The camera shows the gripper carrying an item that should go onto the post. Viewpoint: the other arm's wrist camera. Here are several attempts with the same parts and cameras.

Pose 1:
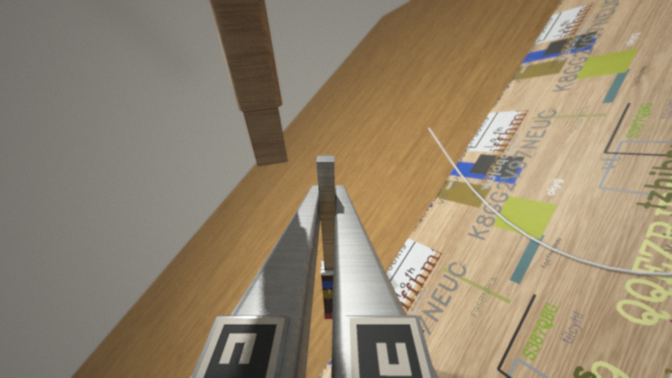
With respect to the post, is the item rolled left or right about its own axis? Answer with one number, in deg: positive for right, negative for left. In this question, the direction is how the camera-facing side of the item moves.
14

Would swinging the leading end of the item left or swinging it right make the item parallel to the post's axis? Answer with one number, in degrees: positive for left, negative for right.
2

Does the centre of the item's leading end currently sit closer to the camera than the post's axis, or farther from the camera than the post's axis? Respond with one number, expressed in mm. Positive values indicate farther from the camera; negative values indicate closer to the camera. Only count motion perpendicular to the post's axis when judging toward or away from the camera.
4
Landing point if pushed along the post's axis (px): (272, 159)
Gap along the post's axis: 0 mm

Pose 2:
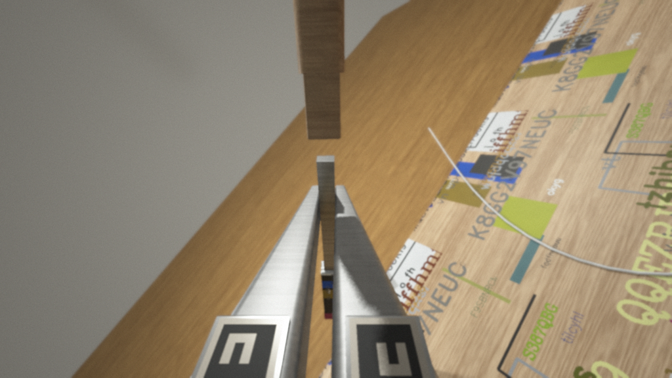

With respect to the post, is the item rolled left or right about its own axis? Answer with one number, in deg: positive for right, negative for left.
2

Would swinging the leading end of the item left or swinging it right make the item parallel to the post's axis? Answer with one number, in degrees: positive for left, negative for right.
0

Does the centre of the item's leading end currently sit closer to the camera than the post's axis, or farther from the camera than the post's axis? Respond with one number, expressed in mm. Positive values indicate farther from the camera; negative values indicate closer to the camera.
-2
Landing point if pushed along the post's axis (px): (325, 161)
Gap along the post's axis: 10 mm

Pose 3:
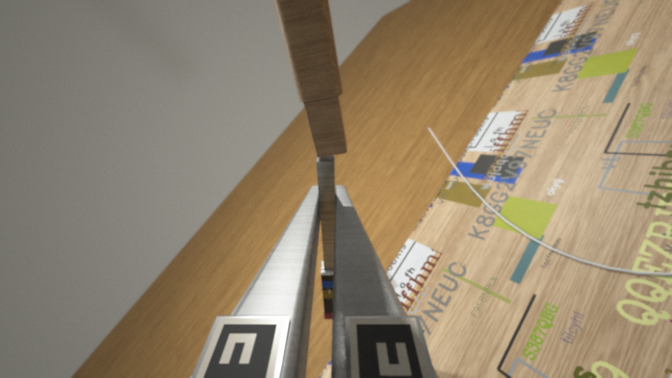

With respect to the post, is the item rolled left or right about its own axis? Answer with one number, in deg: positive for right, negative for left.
0

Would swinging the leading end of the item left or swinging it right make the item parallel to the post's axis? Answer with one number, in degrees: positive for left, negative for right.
9

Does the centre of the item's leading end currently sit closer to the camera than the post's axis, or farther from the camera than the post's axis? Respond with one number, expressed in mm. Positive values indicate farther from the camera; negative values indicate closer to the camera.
1
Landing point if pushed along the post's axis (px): (332, 156)
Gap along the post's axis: 3 mm

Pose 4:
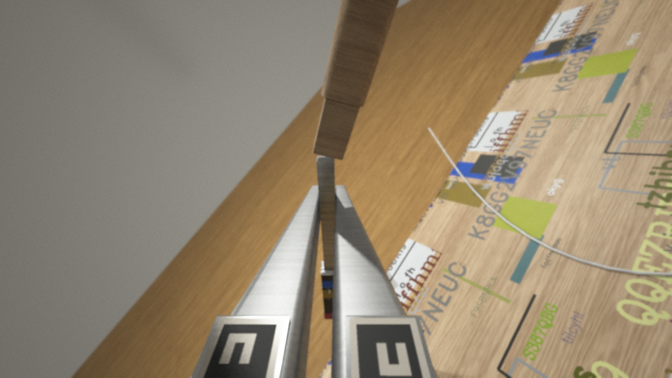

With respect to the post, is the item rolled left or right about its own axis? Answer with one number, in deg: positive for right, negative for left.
-1

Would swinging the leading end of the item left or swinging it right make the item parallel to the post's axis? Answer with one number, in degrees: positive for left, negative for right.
-15

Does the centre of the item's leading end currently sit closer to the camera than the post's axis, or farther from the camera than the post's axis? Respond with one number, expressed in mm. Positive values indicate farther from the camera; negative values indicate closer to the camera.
0
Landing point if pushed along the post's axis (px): (328, 158)
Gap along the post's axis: 3 mm
